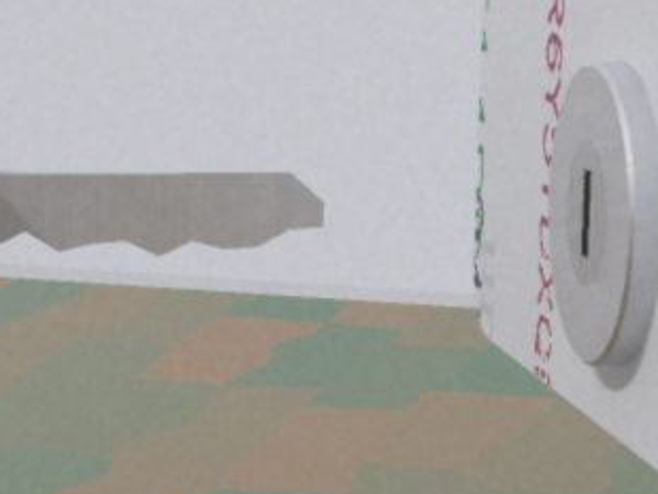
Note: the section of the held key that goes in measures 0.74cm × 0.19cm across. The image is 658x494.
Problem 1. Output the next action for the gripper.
It's lined up and straight, so slide it straight in.

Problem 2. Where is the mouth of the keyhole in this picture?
(586, 213)

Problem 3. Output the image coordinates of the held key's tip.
(322, 212)

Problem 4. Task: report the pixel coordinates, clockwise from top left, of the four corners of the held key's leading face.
(320, 198), (324, 201), (323, 227), (319, 223)

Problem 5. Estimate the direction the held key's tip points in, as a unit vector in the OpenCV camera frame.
[0.97, -0.01, 0.26]

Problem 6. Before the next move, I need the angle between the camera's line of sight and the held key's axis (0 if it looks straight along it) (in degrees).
79

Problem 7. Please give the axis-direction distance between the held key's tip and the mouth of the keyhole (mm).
24

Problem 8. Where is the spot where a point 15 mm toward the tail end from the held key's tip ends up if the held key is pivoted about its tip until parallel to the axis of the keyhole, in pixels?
(151, 213)

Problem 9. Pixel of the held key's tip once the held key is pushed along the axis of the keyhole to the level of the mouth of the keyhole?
(586, 212)

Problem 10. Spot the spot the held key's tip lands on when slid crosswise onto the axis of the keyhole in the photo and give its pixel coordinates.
(322, 213)
